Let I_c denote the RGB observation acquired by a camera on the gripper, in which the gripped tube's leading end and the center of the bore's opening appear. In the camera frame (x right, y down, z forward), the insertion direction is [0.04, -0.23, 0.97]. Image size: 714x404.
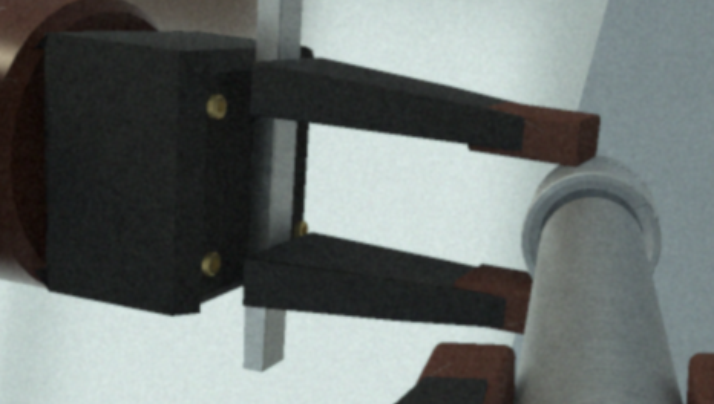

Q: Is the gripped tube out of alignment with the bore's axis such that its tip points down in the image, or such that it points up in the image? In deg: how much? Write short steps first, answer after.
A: Tip at [591, 248]
50 mm back along its center line: [594, 332]
If it were straight, that would be at [584, 328]
The difference has a component of 4.0 px down in the image
At about 6.65 px/mm, that's 4.0 / 6.65 = 0.6 mm
Its tail end leans asin(0.6 / 50) = 1° that way, so its tip points up in the image
Answer: 1° up
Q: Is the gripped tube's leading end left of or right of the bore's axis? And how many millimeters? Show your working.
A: Tip at [591, 248], bore at [590, 242]
Gap along the axis ≈ 13.6 mm
Pushed straight in, it lands at [593, 233]
Its miss has a component of 2.5 px right
Scale that way ≈ 4.94 px/mm
Offset = 2.5 / 4.94 = 0.5 mm
Answer: 0.5 mm right
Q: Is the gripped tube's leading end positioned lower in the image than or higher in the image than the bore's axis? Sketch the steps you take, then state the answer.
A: Tip at [591, 248], bore at [590, 242]
Gap along the axis ≈ 13.6 mm
Pushed straight in, it lands at [593, 233]
Its miss has a component of 9.1 px up in the image
Scale that way ≈ 4.81 px/mm
Offset = 9.1 / 4.81 = 1.9 mm
Answer: Higher
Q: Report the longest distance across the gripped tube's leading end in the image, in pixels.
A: 105
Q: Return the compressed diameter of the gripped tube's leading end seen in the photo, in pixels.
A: 101
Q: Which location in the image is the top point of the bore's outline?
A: [591, 190]
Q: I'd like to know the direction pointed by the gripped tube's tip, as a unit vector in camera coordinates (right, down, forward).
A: [0.01, -0.24, 0.97]
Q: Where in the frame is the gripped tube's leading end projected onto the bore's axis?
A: [589, 258]
